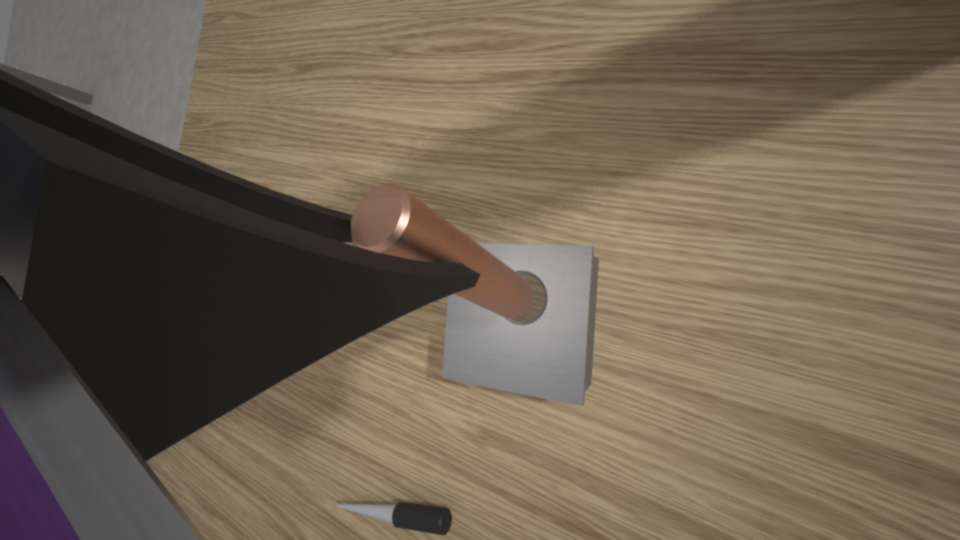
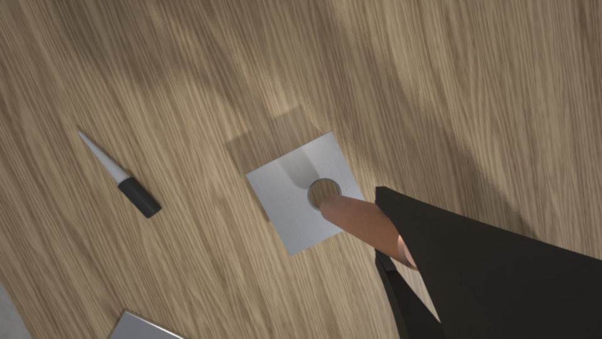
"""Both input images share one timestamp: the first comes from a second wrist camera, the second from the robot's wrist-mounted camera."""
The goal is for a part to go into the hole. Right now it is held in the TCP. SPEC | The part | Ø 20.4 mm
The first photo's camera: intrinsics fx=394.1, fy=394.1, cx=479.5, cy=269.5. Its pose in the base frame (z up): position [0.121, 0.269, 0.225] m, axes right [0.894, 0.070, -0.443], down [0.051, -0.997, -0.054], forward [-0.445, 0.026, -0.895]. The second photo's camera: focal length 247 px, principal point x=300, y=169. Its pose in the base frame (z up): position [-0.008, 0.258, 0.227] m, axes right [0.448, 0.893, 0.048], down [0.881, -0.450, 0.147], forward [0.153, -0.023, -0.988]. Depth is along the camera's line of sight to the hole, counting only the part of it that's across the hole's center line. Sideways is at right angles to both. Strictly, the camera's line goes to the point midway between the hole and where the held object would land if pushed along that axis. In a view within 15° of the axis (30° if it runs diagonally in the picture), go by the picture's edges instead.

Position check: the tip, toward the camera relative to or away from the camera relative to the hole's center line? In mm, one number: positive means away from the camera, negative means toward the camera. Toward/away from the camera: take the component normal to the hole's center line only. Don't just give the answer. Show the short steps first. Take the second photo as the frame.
The second photo: tip at x=332, y=207, hole at x=324, y=195
The first photo: tip at x=512, y=296, hole at x=521, y=297
Let g be the gap along the axis, d the offset away from the second photo's camera, and s the offset to the right in the second photo
s ≈ 0.7 mm
In the second photo it looks 10.8 mm out along the axis: 0.28 g + 0.96 d - 0.01 s = 10.8
In the first photo it looks 3.9 mm out along the axis: 0.35 g - 0.94 d - 0.04 s = 3.9
Solving: g = 23.2 mm, d = 4.5 mm
So: 4.5

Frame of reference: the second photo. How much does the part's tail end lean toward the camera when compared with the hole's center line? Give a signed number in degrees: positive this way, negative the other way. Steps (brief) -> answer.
Tip at x=332, y=207
50 mm back along its center line: x=366, y=221
If it were straight, that would be at x=349, y=235
The difference has a component of 3.1 px toward the camera
At about 1.78 px/mm, that's 3.1 / 1.78 = 1.7 mm
Its tail end leans asin(1.7 / 50) = 2° that way, so its tip points away from the camera
So: 2

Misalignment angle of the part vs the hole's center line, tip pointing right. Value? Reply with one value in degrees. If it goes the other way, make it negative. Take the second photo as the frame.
-14
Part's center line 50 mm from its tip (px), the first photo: x=458, y=264
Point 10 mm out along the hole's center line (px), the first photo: x=514, y=297
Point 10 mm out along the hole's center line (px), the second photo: x=326, y=198
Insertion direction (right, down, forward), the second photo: [-0.05, -0.15, 0.99]
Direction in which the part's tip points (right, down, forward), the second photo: [-0.23, 0.01, 0.97]
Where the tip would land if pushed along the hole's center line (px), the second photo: x=327, y=199
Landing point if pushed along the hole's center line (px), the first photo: x=529, y=296

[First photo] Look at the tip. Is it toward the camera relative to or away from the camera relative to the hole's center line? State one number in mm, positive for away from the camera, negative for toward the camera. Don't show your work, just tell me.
-4.4

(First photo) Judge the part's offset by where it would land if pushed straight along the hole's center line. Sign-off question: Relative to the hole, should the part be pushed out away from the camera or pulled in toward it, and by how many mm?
Out away from the camera, 4.4 mm
